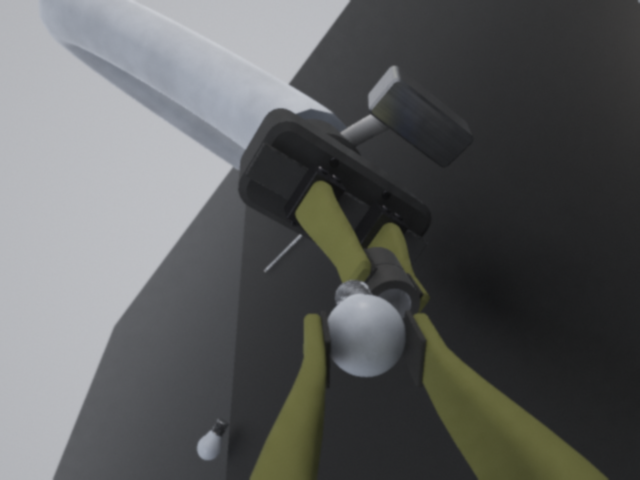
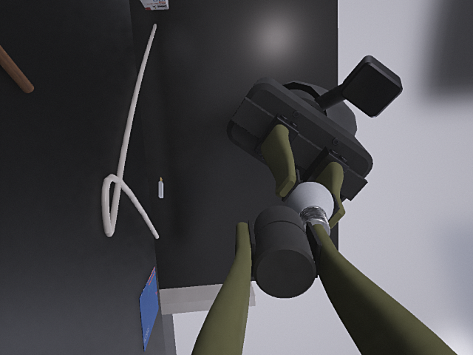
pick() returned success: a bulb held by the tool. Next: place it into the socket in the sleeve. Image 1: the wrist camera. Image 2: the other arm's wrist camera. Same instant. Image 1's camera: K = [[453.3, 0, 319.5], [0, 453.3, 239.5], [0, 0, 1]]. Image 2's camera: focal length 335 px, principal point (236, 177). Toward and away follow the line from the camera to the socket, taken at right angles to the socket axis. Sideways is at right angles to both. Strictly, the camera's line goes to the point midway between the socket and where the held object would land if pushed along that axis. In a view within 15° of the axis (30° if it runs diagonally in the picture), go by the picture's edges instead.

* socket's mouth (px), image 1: (392, 305)
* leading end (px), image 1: (353, 296)
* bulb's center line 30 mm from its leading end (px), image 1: (367, 343)
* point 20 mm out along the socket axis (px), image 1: (408, 339)
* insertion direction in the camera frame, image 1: [-0.08, -0.36, 0.93]
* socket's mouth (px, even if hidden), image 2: (278, 228)
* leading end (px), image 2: (315, 232)
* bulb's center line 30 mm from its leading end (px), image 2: (309, 200)
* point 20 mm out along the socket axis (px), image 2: (275, 207)
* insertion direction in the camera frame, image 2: [-0.06, 0.31, -0.95]
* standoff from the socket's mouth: 3 mm
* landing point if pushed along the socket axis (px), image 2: (316, 236)
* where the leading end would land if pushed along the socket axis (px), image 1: (351, 291)
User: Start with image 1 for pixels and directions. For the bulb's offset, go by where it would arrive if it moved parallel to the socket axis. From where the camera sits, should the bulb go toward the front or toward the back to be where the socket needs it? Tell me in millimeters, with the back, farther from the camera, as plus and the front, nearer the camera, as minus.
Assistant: +11 mm
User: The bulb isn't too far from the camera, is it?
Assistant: No, it isn't.
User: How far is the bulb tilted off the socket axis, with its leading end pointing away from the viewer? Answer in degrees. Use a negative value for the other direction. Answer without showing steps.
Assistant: 4
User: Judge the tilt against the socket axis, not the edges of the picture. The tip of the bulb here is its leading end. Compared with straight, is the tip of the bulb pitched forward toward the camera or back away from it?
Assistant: The tip is pitched back away from the camera.
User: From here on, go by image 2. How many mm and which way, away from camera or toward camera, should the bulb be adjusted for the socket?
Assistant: 7 mm toward the camera.
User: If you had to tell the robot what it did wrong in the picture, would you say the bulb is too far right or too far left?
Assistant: I'd say it's too far right.
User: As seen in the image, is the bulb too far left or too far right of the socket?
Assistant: Too far right
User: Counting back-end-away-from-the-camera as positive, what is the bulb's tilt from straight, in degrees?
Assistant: -2 degrees
